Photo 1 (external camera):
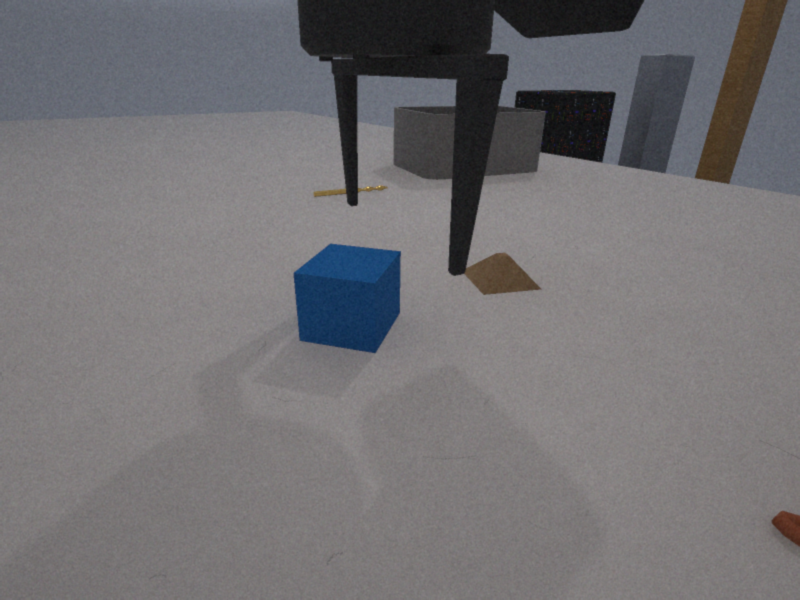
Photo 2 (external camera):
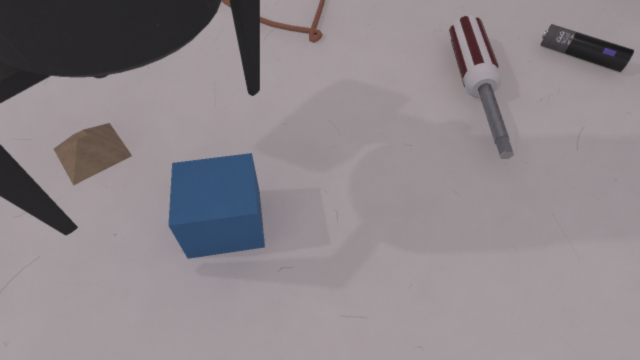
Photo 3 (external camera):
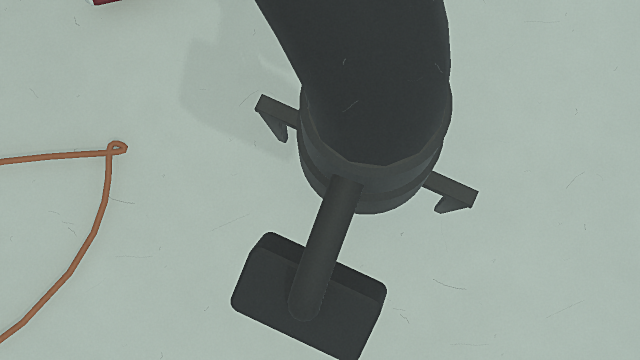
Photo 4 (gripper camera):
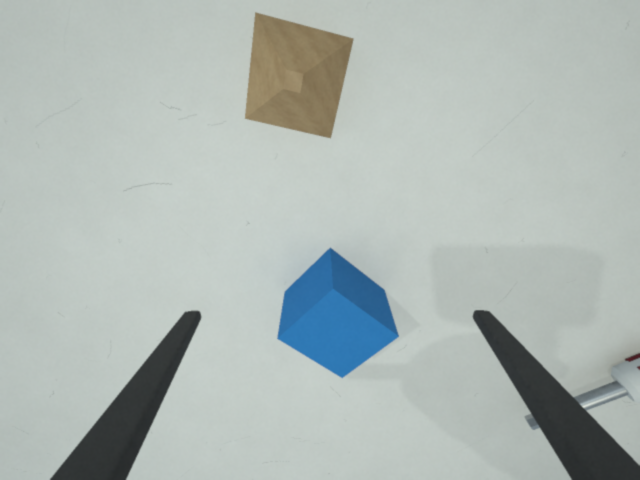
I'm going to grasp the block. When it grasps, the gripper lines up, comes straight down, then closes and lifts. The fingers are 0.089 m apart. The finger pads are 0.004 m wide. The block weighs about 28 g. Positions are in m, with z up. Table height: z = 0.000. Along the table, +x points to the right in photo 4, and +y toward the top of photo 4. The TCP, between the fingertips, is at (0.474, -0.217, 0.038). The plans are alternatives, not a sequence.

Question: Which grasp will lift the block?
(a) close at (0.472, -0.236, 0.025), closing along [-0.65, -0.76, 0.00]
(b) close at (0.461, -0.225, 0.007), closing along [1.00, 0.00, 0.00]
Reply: (a)

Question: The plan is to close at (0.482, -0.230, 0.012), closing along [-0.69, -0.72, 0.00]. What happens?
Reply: It's held firmly, and lifts cleanly.

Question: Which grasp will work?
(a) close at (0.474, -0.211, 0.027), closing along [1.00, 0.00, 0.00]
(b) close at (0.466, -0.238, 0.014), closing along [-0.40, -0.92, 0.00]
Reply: (b)
